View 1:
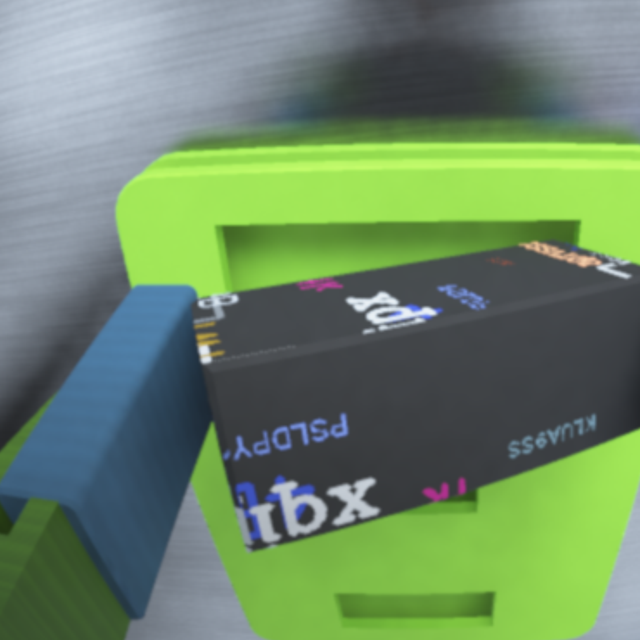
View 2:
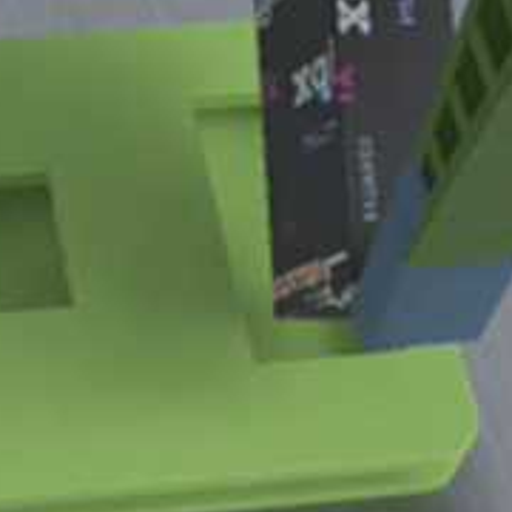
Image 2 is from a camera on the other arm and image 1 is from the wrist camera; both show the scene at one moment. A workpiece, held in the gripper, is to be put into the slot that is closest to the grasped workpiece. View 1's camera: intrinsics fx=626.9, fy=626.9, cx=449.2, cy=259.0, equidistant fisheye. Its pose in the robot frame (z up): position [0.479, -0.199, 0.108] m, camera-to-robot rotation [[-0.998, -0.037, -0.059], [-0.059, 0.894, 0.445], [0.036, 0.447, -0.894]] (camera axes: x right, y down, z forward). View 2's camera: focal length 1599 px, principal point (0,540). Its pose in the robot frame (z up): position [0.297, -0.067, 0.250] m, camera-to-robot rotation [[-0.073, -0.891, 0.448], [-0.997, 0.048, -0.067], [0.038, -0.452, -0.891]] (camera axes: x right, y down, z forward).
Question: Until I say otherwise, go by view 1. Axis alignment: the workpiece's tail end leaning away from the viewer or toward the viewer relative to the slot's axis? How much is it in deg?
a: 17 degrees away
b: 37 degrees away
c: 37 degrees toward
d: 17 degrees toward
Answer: d
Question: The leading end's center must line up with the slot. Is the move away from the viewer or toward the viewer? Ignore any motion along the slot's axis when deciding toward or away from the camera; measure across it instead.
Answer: Away
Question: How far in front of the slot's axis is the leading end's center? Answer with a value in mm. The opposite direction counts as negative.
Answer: 1
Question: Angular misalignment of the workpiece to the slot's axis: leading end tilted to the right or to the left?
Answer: Left
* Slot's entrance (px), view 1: (397,295)
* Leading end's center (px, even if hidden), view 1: (393,340)
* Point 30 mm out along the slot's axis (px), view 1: (390,407)
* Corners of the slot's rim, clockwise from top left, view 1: (214,225), (581,219), (566,356), (239,360)
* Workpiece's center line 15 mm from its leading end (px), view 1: (434,375)
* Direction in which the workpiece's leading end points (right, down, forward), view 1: [-0.44, -0.19, 0.88]
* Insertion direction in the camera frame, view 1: [-0.04, -0.45, 0.89]
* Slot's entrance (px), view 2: (294,218)
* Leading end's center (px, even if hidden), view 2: (320,161)
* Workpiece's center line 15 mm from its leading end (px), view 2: (364,135)
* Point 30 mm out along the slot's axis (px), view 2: (330,107)
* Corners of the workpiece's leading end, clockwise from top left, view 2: (255,3), (363,11), (384,316), (275,315)
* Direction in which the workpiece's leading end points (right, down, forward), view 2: [-0.31, 0.07, 0.95]
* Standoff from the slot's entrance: 16 mm
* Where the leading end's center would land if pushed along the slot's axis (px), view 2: (301,217)
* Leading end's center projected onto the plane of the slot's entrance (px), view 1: (397,288)
